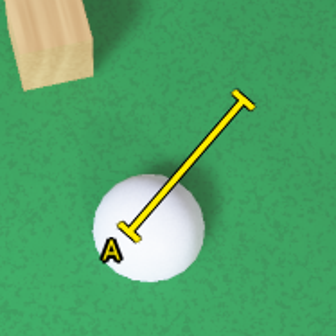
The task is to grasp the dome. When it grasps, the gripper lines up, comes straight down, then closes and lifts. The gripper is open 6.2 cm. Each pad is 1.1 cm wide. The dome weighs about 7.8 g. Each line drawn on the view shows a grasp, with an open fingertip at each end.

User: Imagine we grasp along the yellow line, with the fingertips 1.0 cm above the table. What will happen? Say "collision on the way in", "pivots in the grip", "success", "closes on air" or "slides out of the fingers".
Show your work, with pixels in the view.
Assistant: Open fingertips: [129, 231] and [243, 100]
Way in: a finger hits the dome at [134, 230].
Answer: collision on the way in
